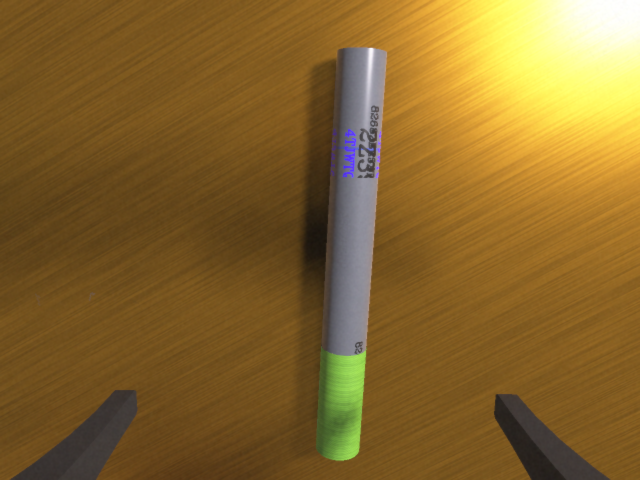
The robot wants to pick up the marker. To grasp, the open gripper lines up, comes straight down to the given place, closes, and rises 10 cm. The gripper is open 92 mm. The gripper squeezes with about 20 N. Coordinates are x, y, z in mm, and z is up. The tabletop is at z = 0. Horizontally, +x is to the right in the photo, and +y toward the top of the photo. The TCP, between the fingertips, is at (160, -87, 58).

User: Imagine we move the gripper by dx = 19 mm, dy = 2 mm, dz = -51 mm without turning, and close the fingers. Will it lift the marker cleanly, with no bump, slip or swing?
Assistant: Yes

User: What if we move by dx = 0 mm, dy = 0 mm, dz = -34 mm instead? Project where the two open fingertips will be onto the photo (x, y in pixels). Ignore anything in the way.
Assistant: (174, 347) and (459, 350)
